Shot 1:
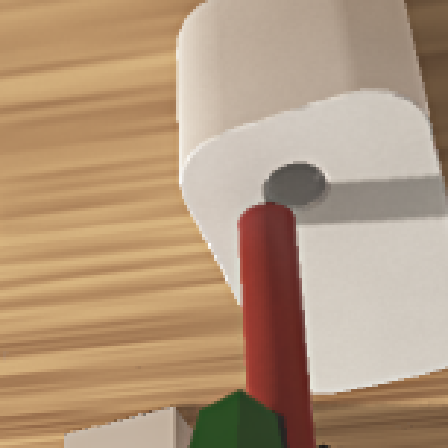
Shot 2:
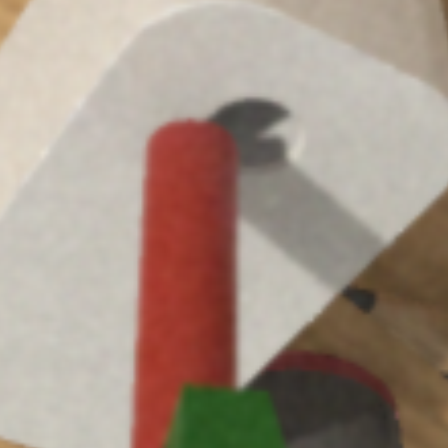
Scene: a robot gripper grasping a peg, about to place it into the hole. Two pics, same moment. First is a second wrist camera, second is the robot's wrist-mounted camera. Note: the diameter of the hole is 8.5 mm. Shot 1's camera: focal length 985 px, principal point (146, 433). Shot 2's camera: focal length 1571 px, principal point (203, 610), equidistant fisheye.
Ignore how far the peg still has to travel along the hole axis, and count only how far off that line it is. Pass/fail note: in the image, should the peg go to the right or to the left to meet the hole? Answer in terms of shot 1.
To the right
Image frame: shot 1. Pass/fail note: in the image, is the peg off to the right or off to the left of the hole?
Off to the left
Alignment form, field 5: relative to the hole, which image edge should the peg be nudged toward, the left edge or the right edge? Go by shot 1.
Right edge
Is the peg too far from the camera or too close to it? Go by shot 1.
Too far from the camera, by 3.2 mm.
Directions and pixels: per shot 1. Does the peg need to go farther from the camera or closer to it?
Closer to the camera, by 3.2 mm.
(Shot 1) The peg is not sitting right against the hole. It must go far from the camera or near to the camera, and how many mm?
Near to the camera, by 3.2 mm.
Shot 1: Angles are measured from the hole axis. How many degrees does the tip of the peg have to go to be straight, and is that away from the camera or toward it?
2°, away from the camera
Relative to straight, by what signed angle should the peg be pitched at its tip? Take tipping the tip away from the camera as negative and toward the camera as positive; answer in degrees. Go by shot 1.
-2°
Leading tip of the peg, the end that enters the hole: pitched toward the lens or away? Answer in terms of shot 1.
Toward the lens
